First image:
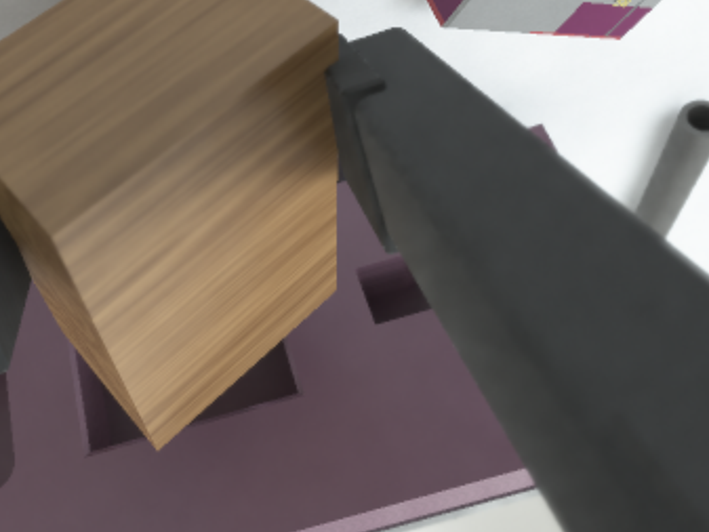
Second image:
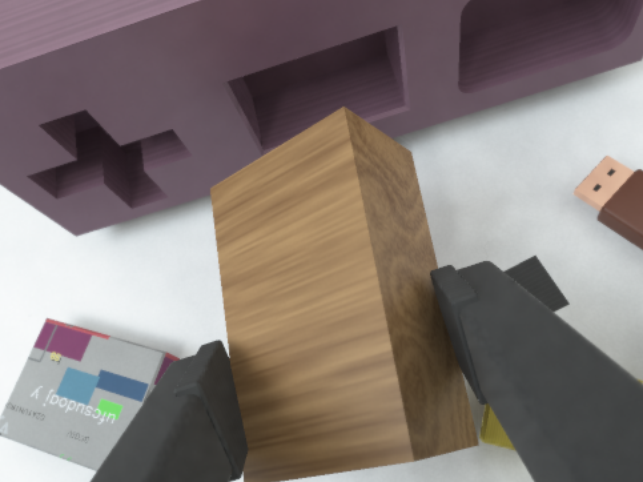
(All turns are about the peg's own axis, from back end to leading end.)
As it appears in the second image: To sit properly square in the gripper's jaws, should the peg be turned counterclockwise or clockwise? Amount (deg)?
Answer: Clockwise, 28°
